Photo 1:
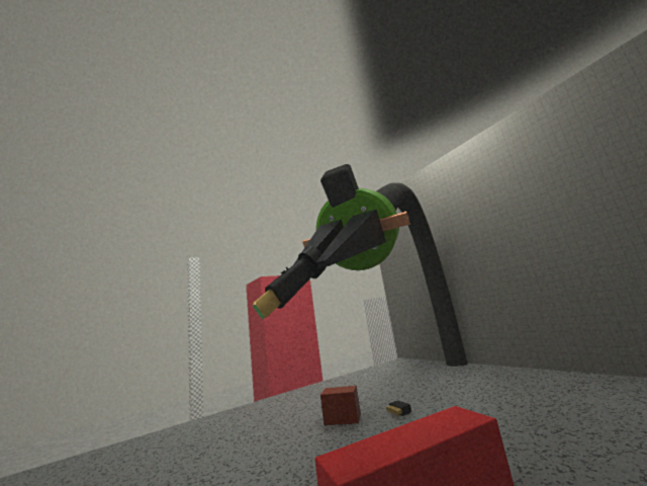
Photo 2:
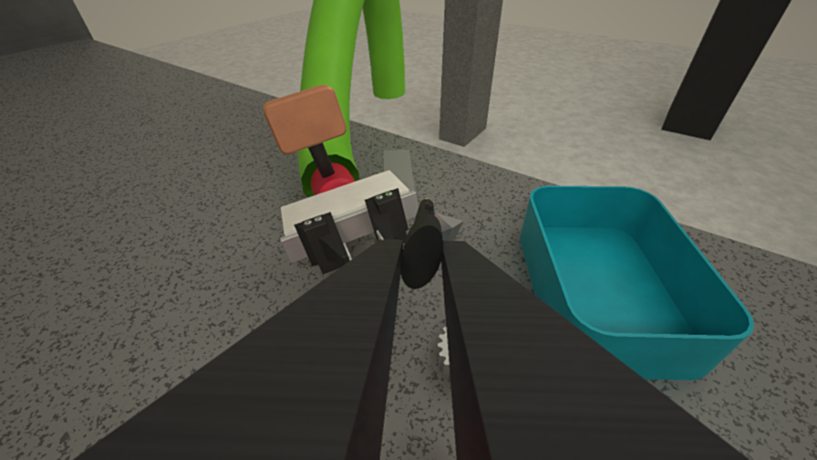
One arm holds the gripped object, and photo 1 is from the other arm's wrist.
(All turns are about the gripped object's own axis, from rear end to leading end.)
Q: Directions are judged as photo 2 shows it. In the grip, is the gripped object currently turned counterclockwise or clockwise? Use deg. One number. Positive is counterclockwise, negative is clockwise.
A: -16.9
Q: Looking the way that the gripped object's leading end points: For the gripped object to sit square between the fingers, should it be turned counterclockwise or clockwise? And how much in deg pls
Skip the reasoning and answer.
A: Counterclockwise, 16.9°
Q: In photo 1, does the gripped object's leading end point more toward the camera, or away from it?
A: Toward
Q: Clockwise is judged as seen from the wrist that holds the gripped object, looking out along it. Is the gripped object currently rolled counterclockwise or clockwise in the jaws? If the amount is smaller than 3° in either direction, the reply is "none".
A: Clockwise
